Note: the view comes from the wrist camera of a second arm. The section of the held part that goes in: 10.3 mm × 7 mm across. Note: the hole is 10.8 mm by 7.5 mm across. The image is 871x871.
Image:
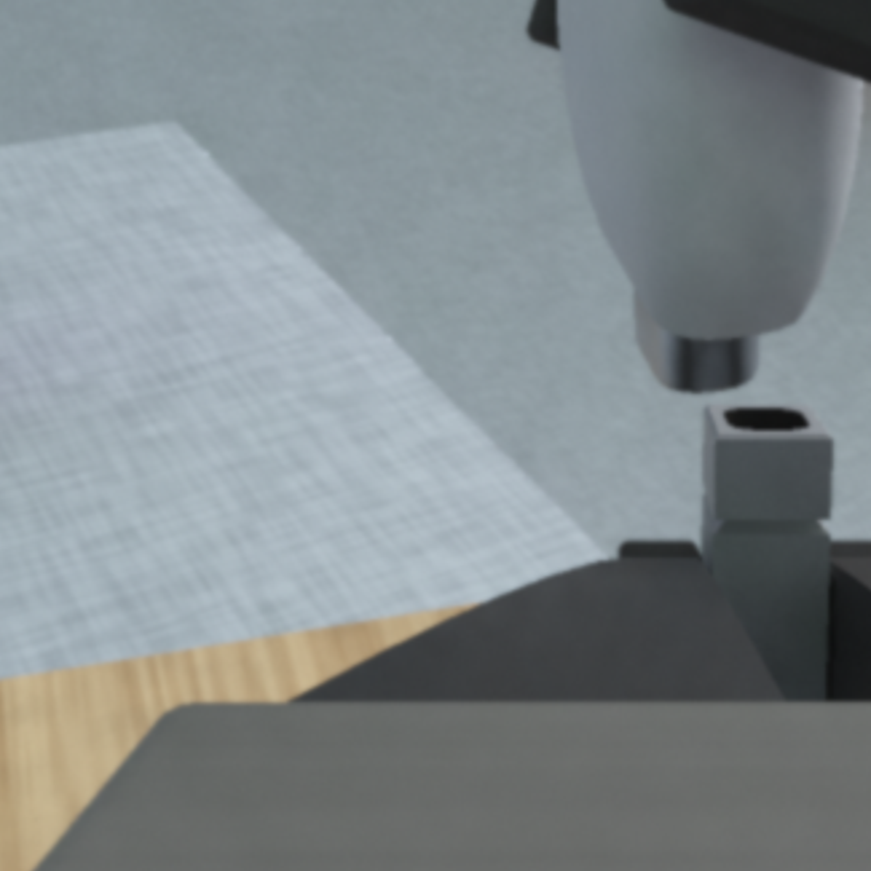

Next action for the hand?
Tilt the held part's tail end 19° away from the camera, pivoting on its tip. Roll it 12° clockwise, as seen from its tail end. Shift the held part 5.4 mm right and 37.9 mm away from the camera. Then guide it straight in.

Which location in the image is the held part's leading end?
(695, 356)

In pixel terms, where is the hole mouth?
(765, 418)

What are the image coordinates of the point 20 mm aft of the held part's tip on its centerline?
(696, 60)

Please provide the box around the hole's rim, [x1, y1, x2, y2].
[722, 406, 810, 431]

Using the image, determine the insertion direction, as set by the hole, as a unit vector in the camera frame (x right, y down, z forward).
[0.00, 0.98, 0.21]

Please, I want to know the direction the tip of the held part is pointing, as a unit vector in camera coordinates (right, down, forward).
[0.04, 0.86, 0.51]

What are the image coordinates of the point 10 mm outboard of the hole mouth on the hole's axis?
(768, 310)

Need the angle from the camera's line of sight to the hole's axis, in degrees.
78°

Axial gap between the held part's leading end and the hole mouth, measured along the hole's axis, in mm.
12.1 mm

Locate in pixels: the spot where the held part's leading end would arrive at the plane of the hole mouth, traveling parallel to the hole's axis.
(693, 533)
